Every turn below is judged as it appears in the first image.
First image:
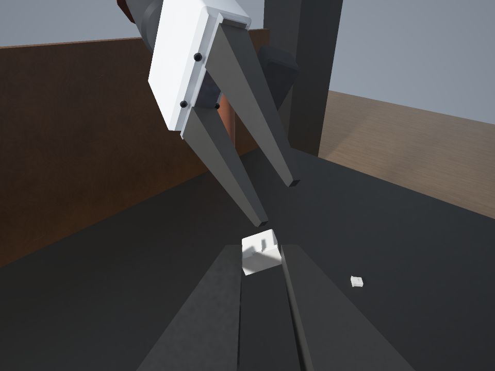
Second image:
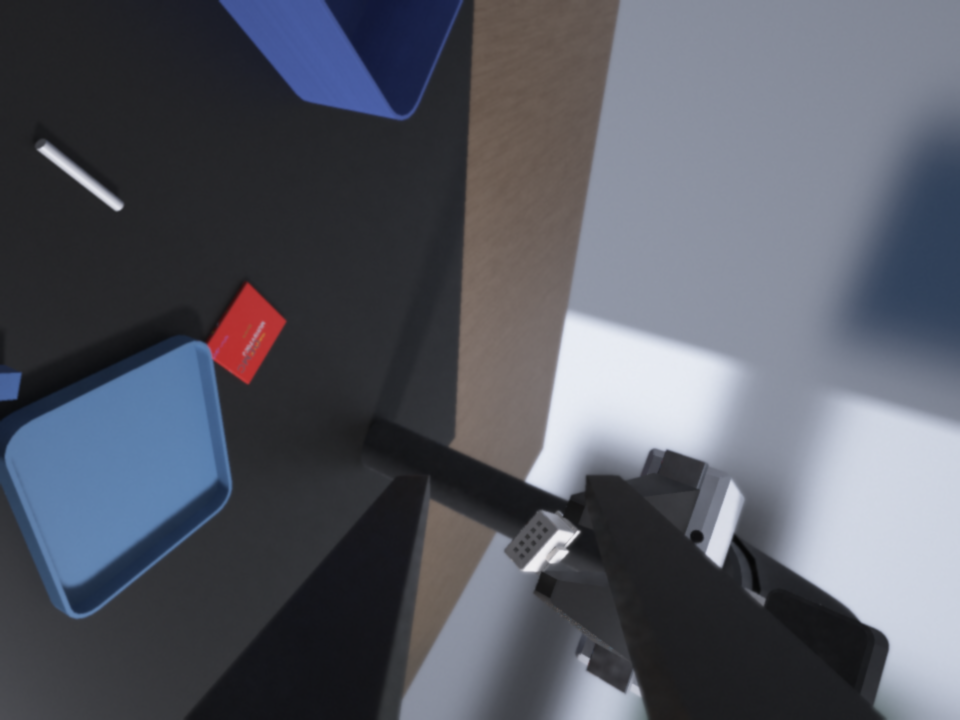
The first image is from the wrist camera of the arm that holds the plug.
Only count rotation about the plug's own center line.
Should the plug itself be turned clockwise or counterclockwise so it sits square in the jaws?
Clockwise

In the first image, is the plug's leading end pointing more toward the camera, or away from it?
Away

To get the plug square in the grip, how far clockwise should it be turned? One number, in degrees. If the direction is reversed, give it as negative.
21
